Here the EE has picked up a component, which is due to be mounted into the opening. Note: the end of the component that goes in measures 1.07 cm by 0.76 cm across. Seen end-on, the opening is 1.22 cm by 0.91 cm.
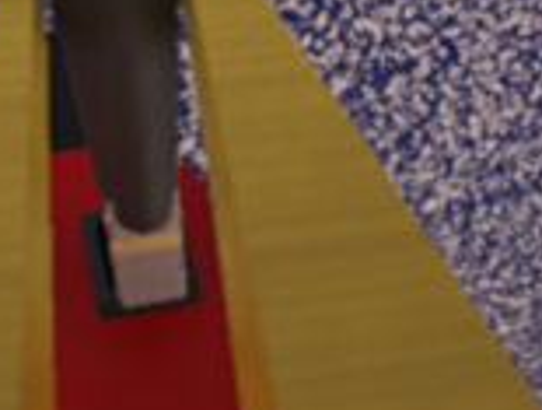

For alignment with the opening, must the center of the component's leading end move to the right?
No

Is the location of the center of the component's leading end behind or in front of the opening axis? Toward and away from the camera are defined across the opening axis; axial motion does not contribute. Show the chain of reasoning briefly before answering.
Tip at (147, 270), opening at (137, 248)
Gap along the axis ≈ 1.8 mm
Pushed straight in, it lands at (147, 280)
Its miss has a component of 32.5 px toward the viewer
Scale that way ≈ 6.07 px/mm
Offset = 32.5 / 6.07 = 5.4 mm
Answer: In front

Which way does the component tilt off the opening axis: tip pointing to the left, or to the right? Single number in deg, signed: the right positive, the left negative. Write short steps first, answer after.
Tip at (147, 270)
30 mm back along its center line: (123, 74)
If it were straight, that would be at (132, 72)
The difference has a component of 8.2 px to the left
At about 9.84 px/mm, that's 8.2 / 9.84 = 0.8 mm
Its back end leans asin(0.8 / 30) = 2° that way, so its tip points to the right
Answer: 2
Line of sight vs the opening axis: 43 degrees
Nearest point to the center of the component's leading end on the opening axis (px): (136, 238)
